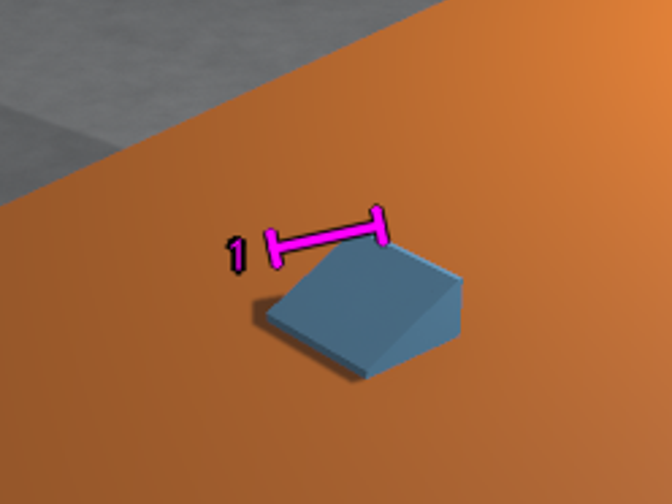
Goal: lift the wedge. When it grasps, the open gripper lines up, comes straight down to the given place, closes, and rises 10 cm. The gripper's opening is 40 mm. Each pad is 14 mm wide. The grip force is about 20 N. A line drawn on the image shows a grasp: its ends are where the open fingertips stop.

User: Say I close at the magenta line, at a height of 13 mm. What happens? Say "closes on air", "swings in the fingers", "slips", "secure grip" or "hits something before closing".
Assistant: closes on air
